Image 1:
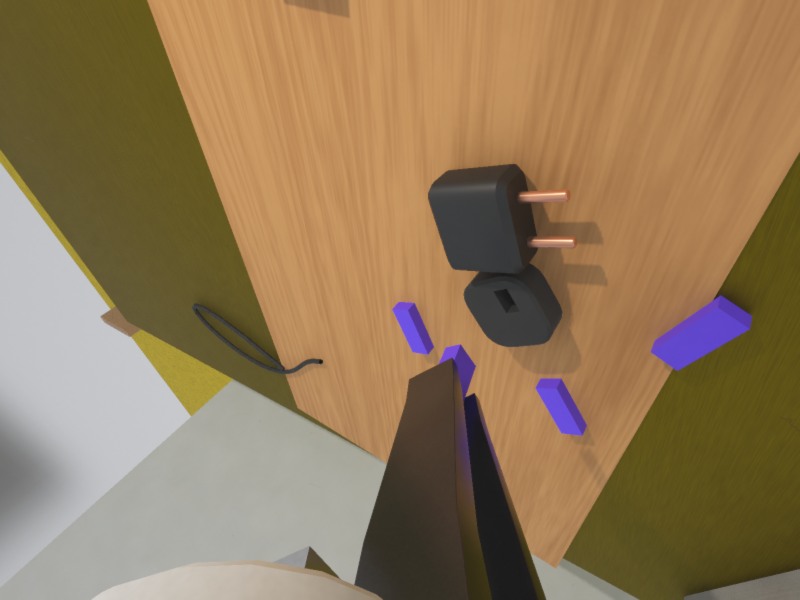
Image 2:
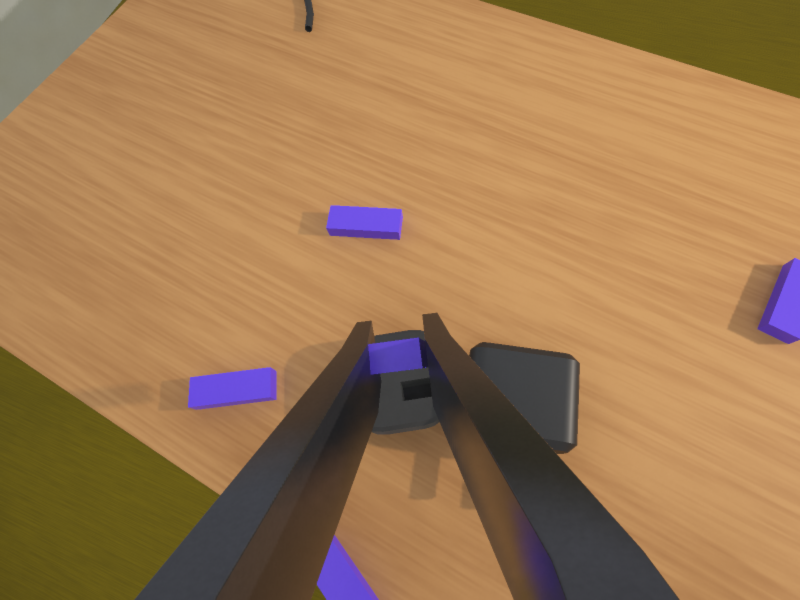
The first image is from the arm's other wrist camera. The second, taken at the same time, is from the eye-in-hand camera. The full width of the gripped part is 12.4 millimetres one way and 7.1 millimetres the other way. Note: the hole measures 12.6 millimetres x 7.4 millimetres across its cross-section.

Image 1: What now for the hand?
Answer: Tilt the gripped part's rear end 11.1 deg left and 7.9 deg away from the camera, pivoting on its tip. Twist it 2.2 deg counterclockwise, as seen from its rear end. Move the gripped part 2.0 mm right and 2.2 mm toward the camera. Then slide it straight in.
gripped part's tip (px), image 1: (460, 356)
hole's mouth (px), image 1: (506, 301)
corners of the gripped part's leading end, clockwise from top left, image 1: (445, 347), (460, 344), (476, 366), (461, 369)
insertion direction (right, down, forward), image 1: [0.55, -0.59, 0.59]
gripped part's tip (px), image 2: (411, 357)
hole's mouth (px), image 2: (417, 388)
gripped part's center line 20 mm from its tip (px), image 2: (402, 356)
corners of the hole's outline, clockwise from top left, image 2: (400, 381), (432, 376), (435, 396), (402, 401)
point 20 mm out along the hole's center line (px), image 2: (414, 378)
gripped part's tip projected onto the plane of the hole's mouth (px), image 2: (417, 381)
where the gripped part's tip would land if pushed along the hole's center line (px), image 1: (500, 301)
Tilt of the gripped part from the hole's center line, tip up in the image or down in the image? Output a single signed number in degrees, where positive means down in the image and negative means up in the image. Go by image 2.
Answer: -13.2
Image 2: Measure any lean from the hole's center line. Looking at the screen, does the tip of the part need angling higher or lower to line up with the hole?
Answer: Lower
